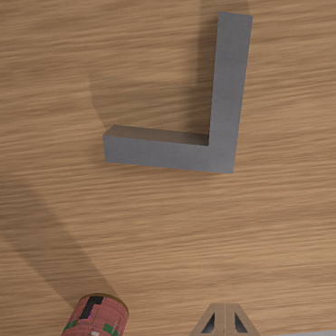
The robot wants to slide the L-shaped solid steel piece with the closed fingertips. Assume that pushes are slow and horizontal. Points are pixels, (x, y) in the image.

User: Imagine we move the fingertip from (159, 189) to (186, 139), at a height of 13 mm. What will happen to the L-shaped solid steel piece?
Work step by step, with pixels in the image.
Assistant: In the image, it goes mostly up.
The center of mass is at (197, 120).
The push's line passes through the center of mass.
Pushing up, through the center of mass, slides it with almost no turn.
Answer: It slides along with almost no turn.
